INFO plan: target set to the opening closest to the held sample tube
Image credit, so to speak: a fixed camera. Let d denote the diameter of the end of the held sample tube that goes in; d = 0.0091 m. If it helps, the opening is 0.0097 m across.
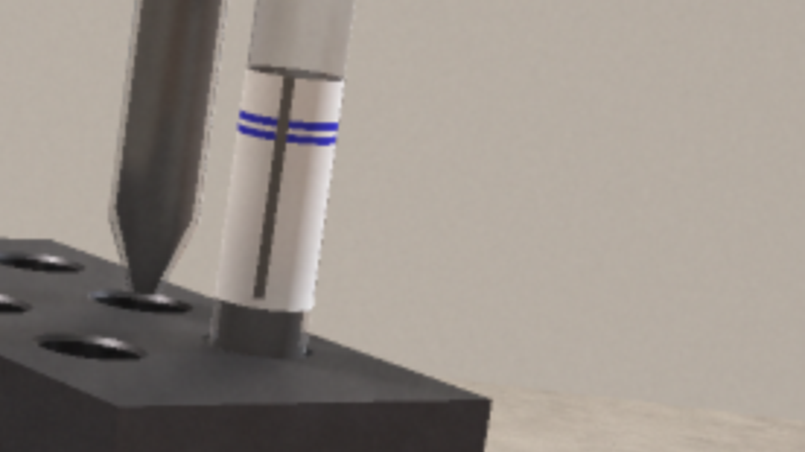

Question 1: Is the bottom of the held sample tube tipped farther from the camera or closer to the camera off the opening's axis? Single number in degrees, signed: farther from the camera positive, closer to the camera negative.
0

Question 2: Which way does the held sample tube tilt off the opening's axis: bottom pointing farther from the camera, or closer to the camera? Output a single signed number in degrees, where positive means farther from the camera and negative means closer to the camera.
0
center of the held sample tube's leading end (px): (142, 300)
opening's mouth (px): (140, 301)
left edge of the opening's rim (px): (92, 295)
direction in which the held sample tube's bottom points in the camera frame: [-0.10, 0.98, 0.19]

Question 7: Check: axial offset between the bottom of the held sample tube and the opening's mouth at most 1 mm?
yes
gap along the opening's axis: 0.2 mm
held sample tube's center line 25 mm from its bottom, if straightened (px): (175, 53)
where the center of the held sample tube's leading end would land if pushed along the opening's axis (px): (142, 302)
